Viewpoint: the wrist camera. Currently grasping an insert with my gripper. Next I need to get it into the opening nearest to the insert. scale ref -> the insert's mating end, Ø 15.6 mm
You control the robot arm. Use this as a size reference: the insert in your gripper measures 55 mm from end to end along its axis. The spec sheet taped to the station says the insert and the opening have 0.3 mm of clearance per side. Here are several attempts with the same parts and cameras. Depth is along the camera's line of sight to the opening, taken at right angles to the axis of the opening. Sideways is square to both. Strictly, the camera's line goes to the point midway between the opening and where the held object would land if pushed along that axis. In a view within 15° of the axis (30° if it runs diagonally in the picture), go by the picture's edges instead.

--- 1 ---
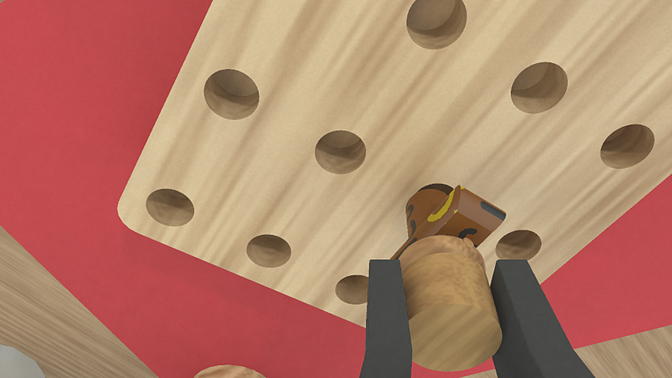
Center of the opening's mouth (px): (435, 203)
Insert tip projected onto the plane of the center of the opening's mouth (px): (428, 202)
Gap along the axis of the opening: 3 mm

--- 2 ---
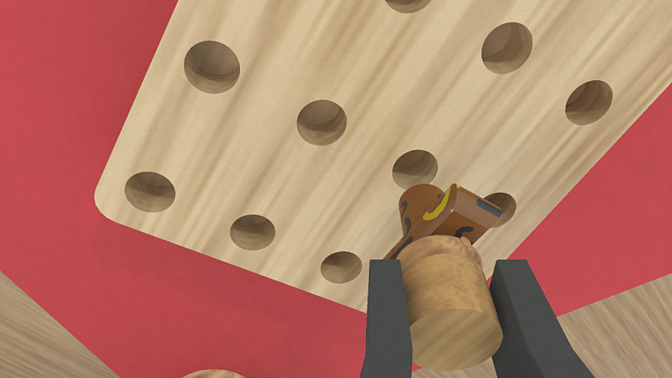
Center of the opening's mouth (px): (415, 170)
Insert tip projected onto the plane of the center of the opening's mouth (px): (413, 181)
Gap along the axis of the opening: 13 mm

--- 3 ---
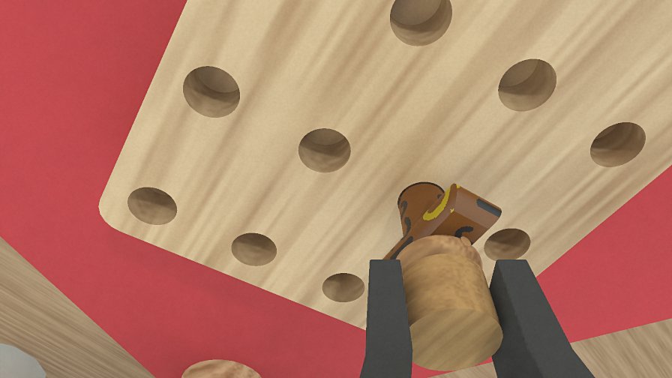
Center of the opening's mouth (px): (422, 201)
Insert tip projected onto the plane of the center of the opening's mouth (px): (422, 201)
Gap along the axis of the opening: 0 mm

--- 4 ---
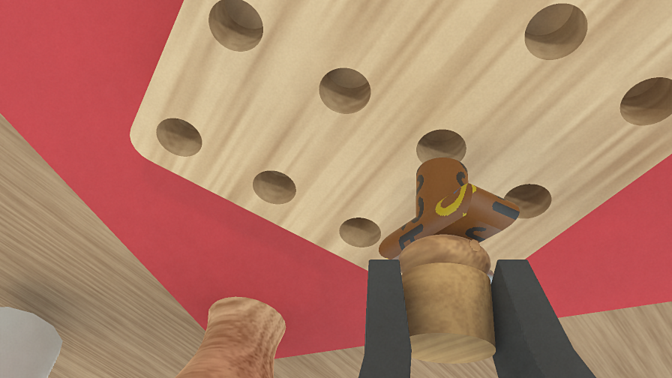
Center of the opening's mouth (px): (441, 149)
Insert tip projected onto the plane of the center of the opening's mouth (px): (440, 149)
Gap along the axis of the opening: 12 mm

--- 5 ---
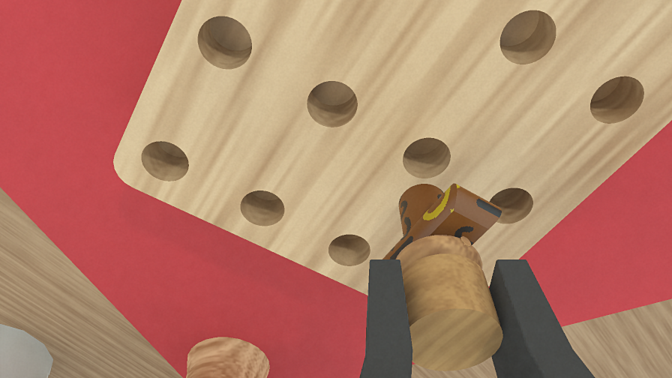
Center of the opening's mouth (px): (426, 158)
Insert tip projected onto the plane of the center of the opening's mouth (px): (417, 181)
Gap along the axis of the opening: 12 mm

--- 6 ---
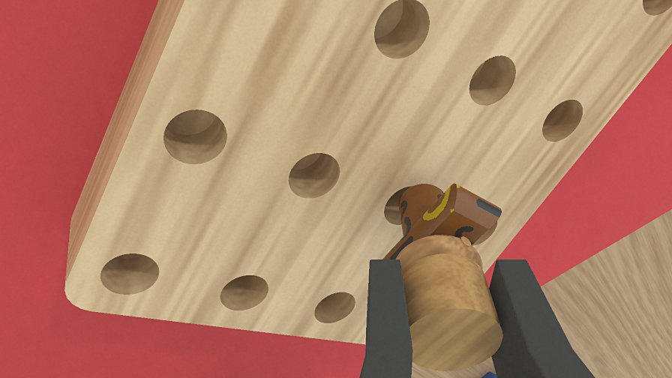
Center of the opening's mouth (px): (406, 205)
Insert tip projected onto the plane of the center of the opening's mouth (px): (416, 194)
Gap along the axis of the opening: 4 mm

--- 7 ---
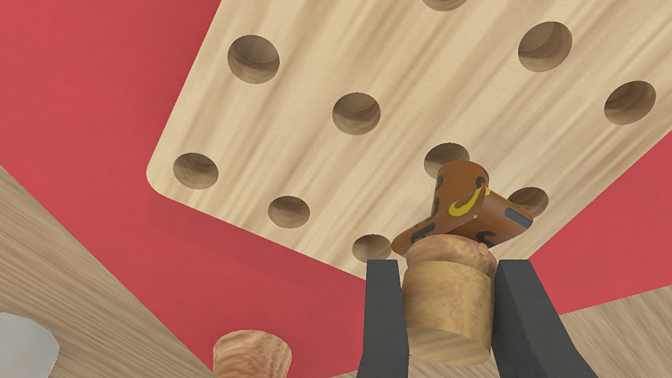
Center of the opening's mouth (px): (446, 162)
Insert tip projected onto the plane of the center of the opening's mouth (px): (451, 140)
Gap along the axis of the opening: 21 mm

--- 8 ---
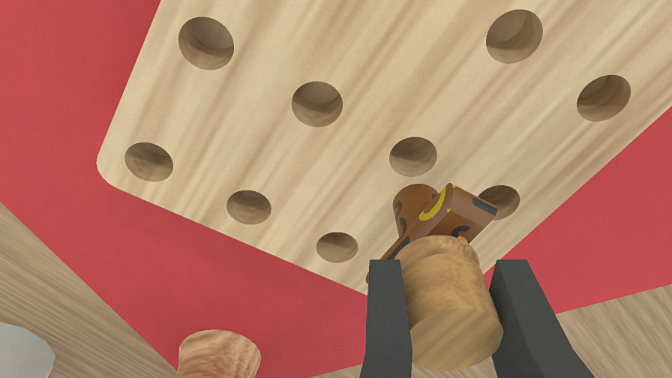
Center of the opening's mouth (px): (413, 157)
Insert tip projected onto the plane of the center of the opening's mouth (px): (411, 180)
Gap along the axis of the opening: 12 mm
